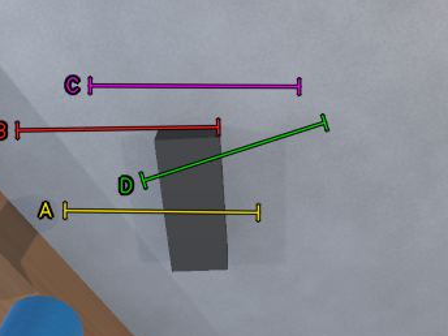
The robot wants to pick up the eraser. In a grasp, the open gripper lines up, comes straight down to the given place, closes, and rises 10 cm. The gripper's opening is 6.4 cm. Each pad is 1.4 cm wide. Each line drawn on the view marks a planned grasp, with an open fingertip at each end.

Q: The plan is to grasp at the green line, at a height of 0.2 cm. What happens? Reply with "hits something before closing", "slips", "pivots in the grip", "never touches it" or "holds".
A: holds
